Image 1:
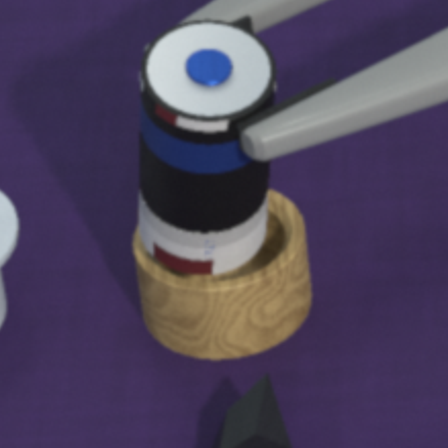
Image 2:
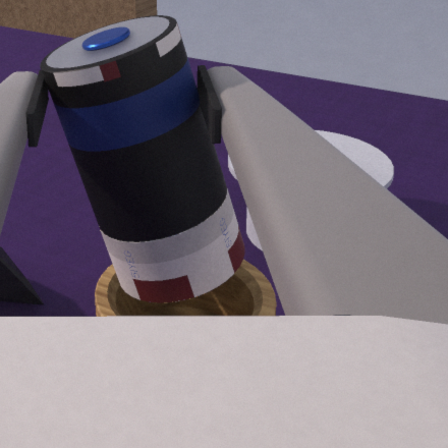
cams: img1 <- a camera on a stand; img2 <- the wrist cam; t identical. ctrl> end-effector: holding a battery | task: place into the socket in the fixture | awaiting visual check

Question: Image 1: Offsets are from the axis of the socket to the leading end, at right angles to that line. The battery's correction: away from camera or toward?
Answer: Away from the camera.

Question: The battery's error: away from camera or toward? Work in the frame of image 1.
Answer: Toward the camera.

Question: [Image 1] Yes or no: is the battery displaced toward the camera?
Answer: Yes

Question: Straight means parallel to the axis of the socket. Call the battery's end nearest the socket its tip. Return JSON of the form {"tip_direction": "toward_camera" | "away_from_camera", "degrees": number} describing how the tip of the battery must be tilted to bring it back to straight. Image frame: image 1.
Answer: {"tip_direction": "toward_camera", "degrees": 14.5}

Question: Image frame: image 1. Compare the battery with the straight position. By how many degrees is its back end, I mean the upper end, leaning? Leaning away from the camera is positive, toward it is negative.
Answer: -14.5°

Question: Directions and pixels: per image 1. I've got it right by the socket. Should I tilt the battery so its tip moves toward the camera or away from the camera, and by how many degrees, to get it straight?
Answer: Tip toward the camera, 14.5°

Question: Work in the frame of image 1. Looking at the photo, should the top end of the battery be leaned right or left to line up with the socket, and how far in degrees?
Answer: Left, 6.0°

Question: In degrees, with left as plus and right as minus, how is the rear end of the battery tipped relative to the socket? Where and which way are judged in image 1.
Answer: -6.0°

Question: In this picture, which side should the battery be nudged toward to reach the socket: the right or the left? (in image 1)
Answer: It should be nudged toward the right.

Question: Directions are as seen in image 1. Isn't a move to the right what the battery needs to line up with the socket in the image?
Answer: Yes

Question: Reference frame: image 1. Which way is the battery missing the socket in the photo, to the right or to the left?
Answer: It's missing it to the left.
